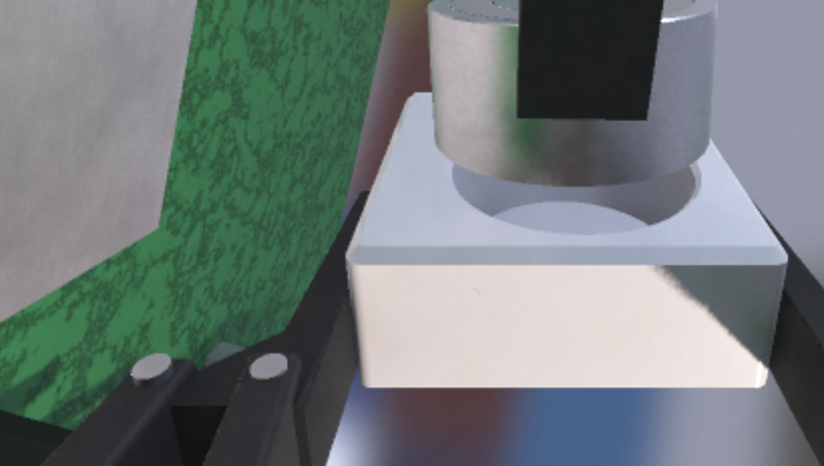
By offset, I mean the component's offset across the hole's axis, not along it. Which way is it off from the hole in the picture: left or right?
Left
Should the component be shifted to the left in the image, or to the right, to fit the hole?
It should be shifted to the right.
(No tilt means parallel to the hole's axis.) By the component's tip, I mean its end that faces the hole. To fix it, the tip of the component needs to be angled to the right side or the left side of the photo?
It needs to be angled to the left side.
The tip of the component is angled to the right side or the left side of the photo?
It is angled to the right side.
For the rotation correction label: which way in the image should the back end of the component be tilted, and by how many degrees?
Right, 2°
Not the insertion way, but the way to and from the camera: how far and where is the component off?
10.8 mm too close to the camera
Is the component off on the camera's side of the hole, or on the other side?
the camera's side
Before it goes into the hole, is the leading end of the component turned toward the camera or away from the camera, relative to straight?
toward
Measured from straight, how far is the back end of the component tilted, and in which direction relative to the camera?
5°, away from the camera
